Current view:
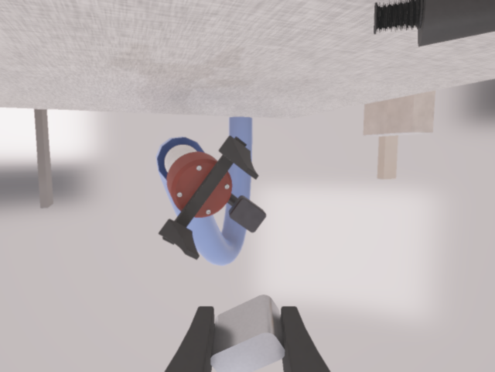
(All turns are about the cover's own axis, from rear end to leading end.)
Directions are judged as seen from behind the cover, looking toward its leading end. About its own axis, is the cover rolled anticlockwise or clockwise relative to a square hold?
anticlockwise

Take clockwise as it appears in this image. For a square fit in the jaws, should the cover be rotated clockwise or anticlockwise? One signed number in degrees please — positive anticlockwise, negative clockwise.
-29.7

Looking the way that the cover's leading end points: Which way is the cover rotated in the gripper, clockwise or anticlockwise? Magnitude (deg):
29.7° anticlockwise

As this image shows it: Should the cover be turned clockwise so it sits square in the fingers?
yes

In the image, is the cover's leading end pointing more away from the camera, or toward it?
away
